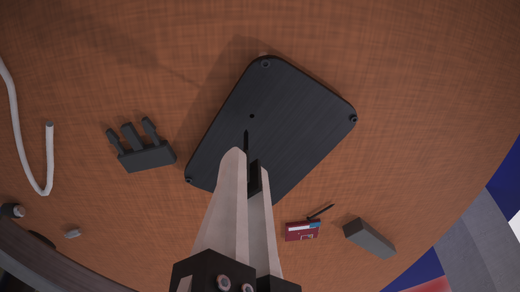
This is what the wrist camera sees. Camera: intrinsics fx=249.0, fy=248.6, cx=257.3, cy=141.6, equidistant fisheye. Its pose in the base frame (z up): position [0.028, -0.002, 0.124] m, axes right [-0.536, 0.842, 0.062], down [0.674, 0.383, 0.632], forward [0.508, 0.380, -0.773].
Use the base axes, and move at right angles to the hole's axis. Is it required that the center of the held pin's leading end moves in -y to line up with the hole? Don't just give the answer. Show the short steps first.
Move right ≈ 3.5 mm, along [-0.56, 0.83, 0.00]
Move away from the camera ≈ -3.2 mm, along [0.83, 0.56, 0.00]
y: 3.5 × 0.83 + -3.2 × 0.56 = 1.1 mm
So: no
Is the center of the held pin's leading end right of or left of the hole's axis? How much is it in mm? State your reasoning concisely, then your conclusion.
Tip at [246, 129], hole at [251, 116]
Gap along the axis ≈ 7.6 mm
Pushed straight in, it lands at [245, 121]
Its miss has a component of 6.4 px left
Scale that way ≈ 1.82 px/mm
Offset = 6.4 / 1.82 = 3.5 mm
So: left, 3.5 mm
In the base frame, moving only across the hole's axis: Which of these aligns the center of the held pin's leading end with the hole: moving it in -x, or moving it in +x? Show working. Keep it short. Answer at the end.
Move right ≈ 3.5 mm, along [-0.56, 0.83, 0.00]
Move away from the camera ≈ -3.2 mm, along [0.83, 0.56, 0.00]
x: 3.5 × -0.56 + -3.2 × 0.83 = -4.6 mm
So: -x
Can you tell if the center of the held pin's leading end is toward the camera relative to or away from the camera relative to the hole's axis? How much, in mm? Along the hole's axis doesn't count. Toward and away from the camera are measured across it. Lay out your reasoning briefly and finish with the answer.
Tip at [246, 129], hole at [251, 116]
Gap along the axis ≈ 7.6 mm
Pushed straight in, it lands at [245, 121]
Its miss has a component of 4.9 px away from the camera
Scale that way ≈ 1.51 px/mm
Offset = 4.9 / 1.51 = 3.2 mm
So: away, 3.2 mm
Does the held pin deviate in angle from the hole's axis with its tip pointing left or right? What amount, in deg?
right, 2°
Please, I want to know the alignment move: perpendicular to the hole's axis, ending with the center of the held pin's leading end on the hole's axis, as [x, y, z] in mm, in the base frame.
[-4.6, 1.1, 0.0]
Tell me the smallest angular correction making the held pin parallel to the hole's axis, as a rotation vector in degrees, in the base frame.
[-3, 1, 0]
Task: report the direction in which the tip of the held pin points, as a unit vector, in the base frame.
[0.01, 0.05, -1.00]
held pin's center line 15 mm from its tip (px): [245, 146]
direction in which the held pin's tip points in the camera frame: [-0.03, -0.60, 0.80]
